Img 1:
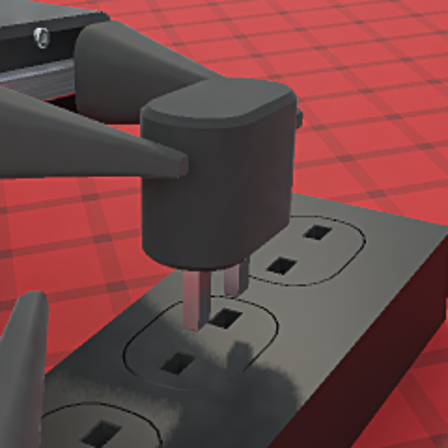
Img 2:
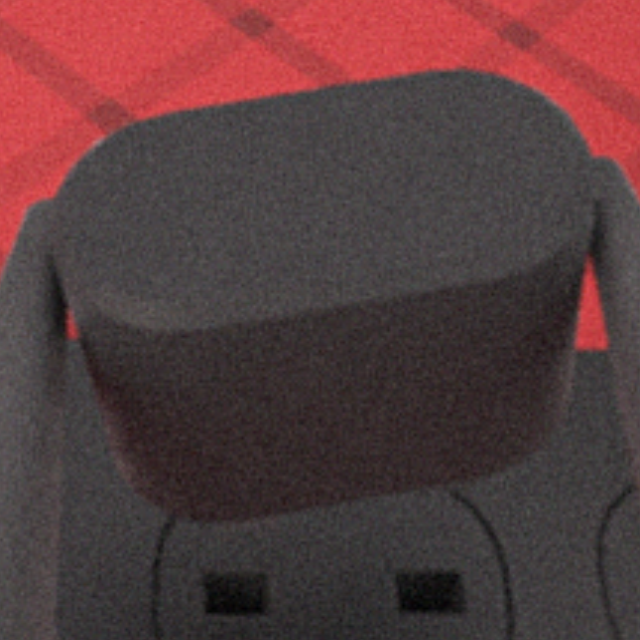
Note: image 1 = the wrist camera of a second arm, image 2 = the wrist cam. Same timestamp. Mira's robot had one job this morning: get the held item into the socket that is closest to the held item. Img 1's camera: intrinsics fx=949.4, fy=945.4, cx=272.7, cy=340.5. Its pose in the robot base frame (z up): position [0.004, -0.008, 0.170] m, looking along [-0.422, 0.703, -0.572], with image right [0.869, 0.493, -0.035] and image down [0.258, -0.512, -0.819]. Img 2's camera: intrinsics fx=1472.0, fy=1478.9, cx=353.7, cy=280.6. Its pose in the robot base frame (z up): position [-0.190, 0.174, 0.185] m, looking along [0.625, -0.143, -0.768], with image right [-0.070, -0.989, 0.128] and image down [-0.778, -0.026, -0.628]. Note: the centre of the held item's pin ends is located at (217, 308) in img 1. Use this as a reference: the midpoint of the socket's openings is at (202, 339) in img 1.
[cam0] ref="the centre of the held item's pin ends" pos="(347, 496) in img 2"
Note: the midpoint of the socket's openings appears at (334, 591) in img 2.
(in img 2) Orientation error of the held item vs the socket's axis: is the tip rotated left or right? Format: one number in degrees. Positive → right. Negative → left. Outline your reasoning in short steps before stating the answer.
Tip at (347, 496)
50 mm back along its center line: (323, 188)
If it were straight, that would be at (421, 189)
The difference has a component of 94.7 px left
At about 11.86 px/mm, that's 94.7 / 11.86 = 8.0 mm
Its upper end leans asin(8.0 / 50) = 9° that way, so its tip points right
=> 9
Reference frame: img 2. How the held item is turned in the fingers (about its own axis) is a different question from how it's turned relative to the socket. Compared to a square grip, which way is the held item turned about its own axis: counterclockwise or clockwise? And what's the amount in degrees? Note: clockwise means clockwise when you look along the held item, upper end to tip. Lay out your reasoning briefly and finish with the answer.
Across its tip, its midline runs from (221, 520) to (472, 473)
Square in the fingers, that would run from (219, 507) to (475, 486)
So it's rolled about 7° counterclockwise
=> 7 deg counterclockwise
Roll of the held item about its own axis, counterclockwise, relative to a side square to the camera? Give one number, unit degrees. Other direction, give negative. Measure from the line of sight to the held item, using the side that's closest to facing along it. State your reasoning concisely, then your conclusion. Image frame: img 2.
Across its tip, its midline runs from (221, 520) to (472, 473)
Square to the camera, that would run from (219, 507) to (475, 486)
So it's rolled about 7° counterclockwise
=> 7
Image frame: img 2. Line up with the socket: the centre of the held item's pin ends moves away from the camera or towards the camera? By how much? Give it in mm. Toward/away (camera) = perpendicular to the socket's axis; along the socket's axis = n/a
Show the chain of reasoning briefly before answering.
Img 2: tip at (347, 496), socket at (334, 591)
Img 1: tip at (217, 308), socket at (202, 339)
Let g be the gap along the axis, d the offset away from img 2's camera, and s the offset to the right in img 2
s ≈ -1.1 mm
In img 2 it looks 10.3 mm out along the axis: 0.47 g + 0.88 d + 0.01 s = 10.3
In img 1 it looks 7.2 mm out along the axis: 0.82 g - 0.45 d - 0.35 s = 7.2
Solving: g = 11.4 mm, d = 5.6 mm
=> 5.6 mm towards
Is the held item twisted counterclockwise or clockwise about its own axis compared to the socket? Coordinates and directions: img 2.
Counterclockwise
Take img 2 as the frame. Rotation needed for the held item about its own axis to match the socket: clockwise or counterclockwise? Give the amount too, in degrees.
7 deg clockwise
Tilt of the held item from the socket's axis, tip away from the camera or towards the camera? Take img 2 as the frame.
Away
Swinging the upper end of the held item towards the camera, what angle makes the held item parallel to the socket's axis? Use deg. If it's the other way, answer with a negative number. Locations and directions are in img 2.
-2
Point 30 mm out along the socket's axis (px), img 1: (192, 235)
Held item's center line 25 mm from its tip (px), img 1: (219, 210)
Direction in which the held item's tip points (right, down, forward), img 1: [-0.05, 0.89, 0.45]
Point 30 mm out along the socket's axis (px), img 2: (370, 448)
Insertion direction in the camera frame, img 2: [-0.13, 0.63, 0.77]
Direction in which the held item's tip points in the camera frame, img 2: [0.04, 0.63, 0.78]
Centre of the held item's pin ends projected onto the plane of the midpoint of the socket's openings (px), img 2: (335, 547)
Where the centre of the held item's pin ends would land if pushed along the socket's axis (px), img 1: (220, 346)
